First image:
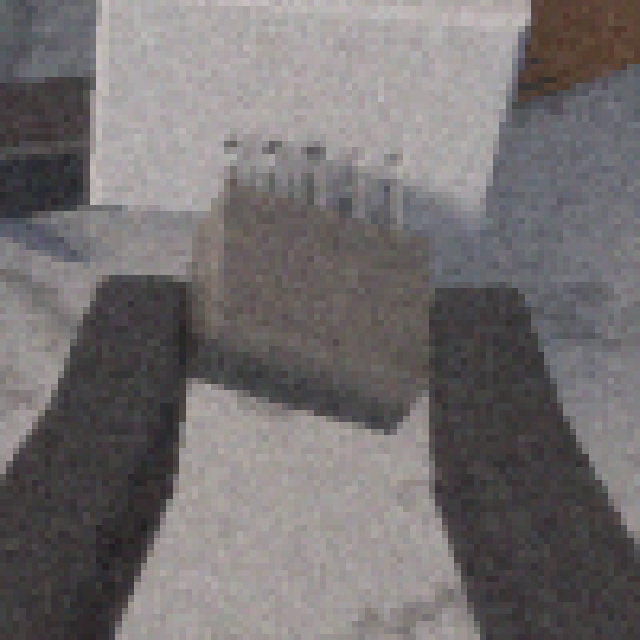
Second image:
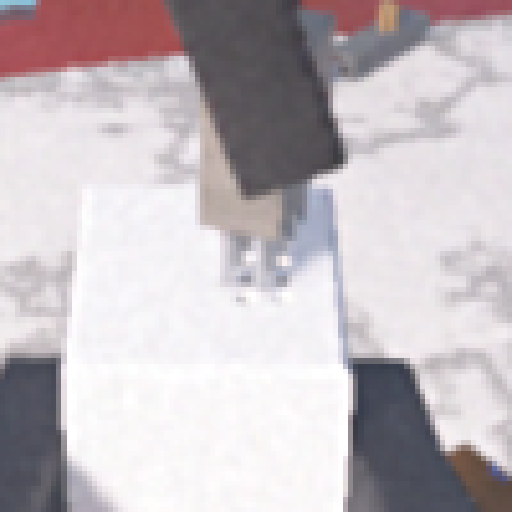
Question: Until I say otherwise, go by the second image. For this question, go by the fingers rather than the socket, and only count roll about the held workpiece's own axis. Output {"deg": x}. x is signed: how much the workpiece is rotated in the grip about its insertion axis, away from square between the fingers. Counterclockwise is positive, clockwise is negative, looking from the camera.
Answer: {"deg": -22}
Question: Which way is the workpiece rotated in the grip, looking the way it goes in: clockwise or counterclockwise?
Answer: clockwise
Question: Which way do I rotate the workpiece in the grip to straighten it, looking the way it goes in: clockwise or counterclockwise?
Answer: counterclockwise
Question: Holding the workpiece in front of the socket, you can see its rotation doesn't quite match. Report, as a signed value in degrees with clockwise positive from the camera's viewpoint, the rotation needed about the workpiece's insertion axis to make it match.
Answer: -17 degrees
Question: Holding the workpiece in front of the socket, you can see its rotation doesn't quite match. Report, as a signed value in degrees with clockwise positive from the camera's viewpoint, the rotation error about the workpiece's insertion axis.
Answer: +17 degrees
